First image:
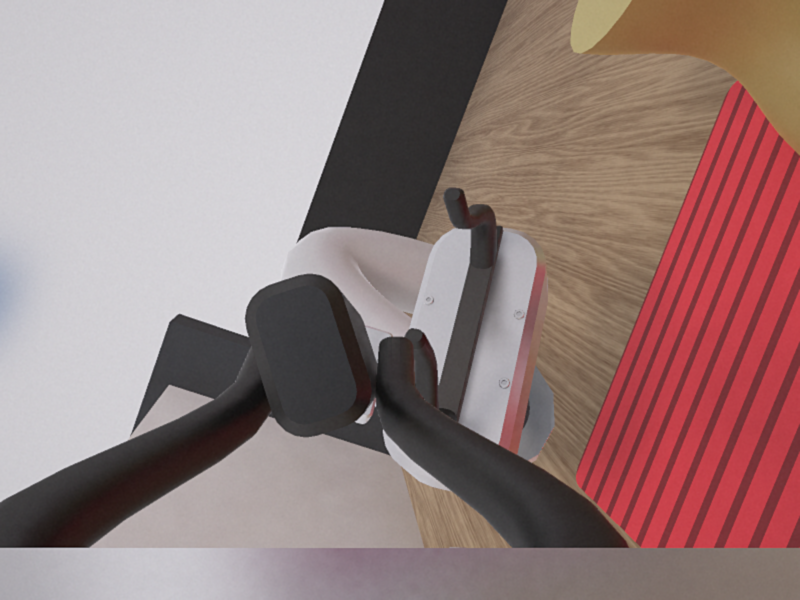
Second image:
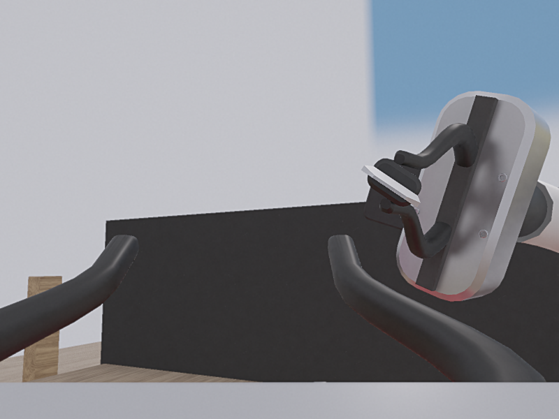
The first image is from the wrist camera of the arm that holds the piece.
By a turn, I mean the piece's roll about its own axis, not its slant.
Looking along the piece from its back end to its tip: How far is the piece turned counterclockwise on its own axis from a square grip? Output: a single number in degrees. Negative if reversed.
18
